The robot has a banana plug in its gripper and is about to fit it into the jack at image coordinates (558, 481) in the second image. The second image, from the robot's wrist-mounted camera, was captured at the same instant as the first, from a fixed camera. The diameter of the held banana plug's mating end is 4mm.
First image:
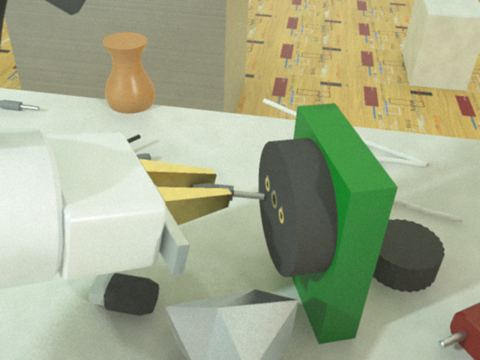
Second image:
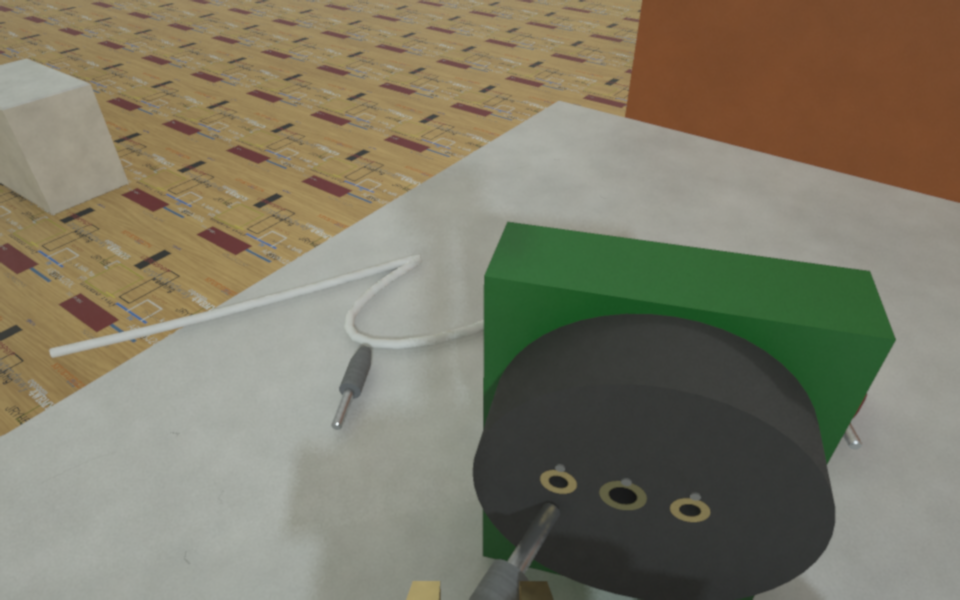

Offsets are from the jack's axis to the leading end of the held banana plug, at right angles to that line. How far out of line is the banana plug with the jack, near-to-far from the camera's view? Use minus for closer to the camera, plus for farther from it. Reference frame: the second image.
+9 mm

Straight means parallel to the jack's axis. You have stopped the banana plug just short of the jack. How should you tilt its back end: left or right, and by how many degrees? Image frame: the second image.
Right, 18°

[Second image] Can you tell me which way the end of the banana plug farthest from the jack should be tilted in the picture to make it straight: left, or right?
Right

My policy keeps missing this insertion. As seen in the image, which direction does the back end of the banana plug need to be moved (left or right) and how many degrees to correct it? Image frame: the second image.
Right, 18 degrees
